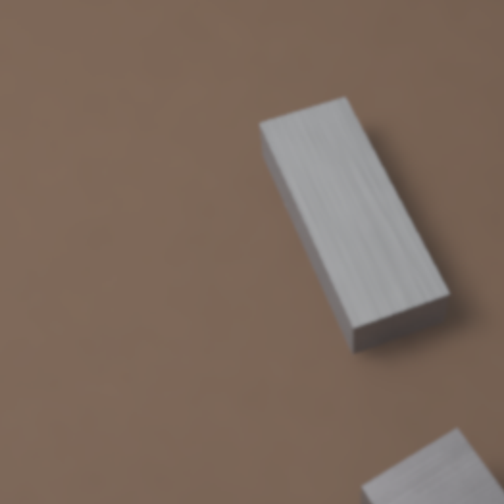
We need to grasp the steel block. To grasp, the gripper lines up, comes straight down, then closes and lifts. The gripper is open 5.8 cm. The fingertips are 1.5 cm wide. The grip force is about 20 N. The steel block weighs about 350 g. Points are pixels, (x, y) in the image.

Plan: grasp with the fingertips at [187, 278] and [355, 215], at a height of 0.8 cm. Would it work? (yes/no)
no
